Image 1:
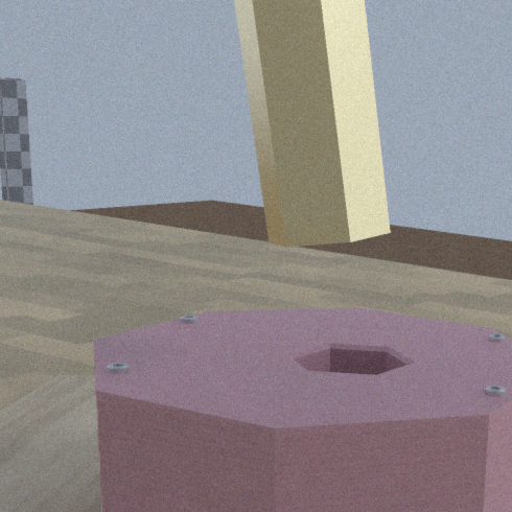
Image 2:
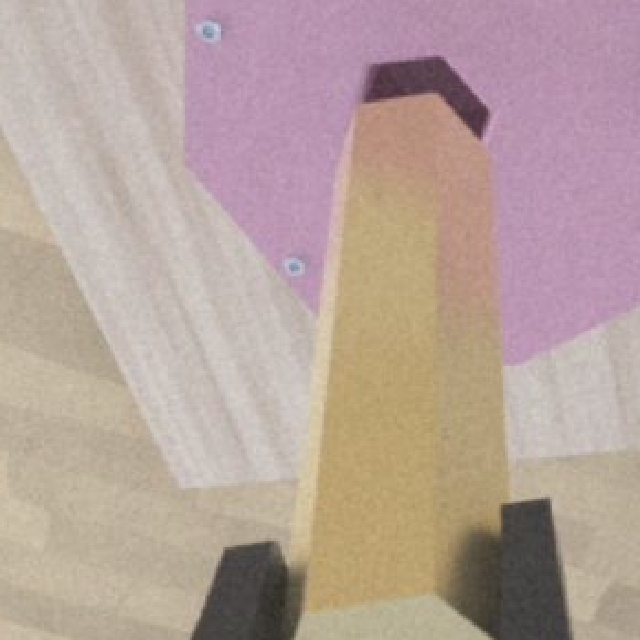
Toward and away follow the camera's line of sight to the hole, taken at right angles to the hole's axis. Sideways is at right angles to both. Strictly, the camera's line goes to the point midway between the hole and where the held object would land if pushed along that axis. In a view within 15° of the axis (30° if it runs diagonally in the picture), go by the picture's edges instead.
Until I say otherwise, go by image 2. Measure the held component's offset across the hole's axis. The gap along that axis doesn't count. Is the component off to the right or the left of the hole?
It's off to the right.
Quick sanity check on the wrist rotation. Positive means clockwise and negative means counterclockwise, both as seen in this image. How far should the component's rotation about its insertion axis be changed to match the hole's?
-2°
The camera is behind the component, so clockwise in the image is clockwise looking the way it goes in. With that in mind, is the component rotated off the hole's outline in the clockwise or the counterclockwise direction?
It's rotated off in the clockwise direction.
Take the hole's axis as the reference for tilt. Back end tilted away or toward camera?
toward
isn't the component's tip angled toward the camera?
no
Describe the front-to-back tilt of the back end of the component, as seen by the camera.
Leaning toward the camera
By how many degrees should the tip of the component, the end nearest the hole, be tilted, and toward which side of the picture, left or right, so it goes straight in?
7° to the right
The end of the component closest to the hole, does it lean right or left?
It leans left.
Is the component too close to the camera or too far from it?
Too close
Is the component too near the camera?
Yes
